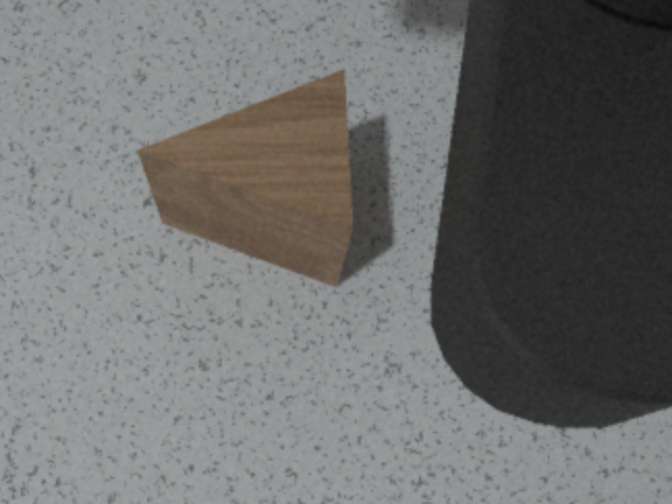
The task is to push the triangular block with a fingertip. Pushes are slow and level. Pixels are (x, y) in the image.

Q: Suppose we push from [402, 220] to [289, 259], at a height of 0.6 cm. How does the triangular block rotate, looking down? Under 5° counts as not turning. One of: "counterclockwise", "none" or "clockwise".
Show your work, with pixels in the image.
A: In the image, it goes mostly left.
The center of mass is at [277, 188]. Projected to the push's height, it's at [276, 212].
The push's line passes below the center of mass.
Pushing left, below the center of mass, turns it clockwise.
Answer: clockwise
